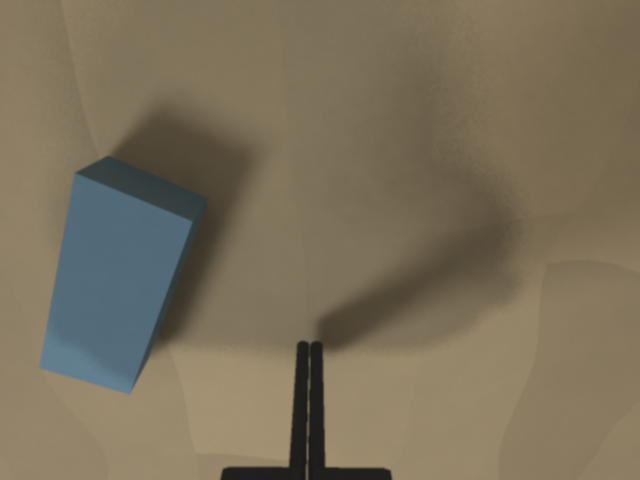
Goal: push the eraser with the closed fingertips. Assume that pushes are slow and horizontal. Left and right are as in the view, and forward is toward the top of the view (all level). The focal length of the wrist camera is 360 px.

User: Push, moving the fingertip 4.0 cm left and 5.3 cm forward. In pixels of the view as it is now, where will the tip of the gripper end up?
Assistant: (118, 177)

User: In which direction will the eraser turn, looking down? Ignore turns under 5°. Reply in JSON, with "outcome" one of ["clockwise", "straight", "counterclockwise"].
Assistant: {"outcome": "counterclockwise"}
